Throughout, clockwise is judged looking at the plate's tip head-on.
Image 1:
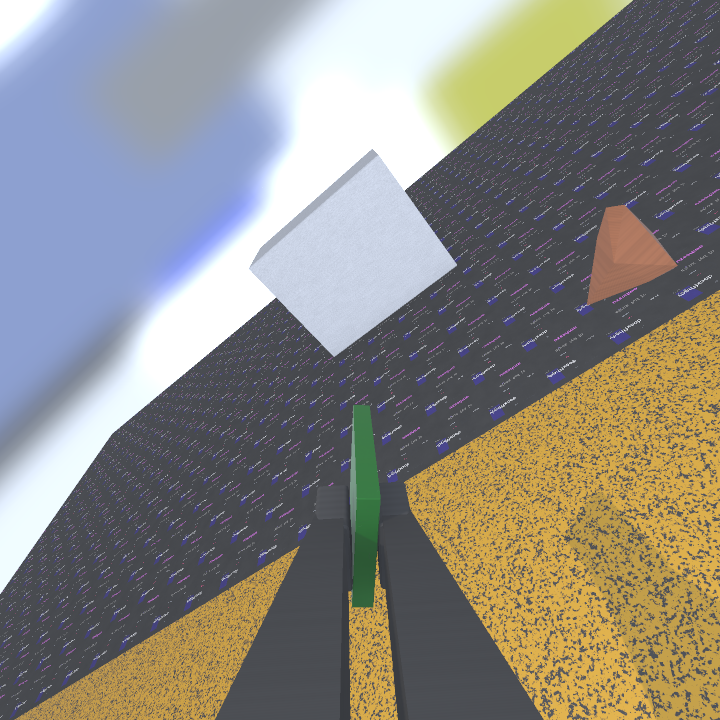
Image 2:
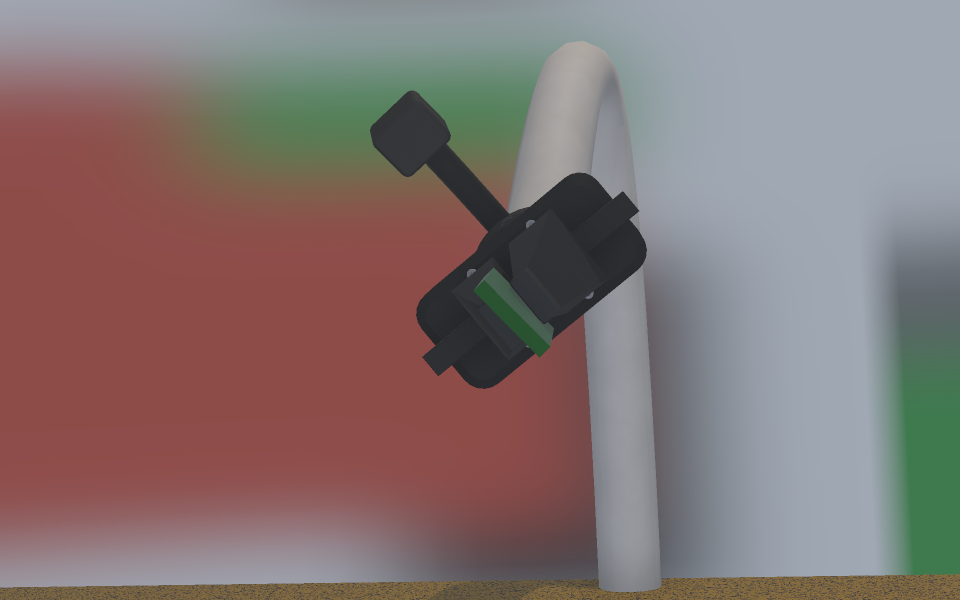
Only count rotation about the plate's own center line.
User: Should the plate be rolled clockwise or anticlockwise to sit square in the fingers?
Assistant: Clockwise
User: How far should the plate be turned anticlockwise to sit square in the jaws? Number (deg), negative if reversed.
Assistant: -5
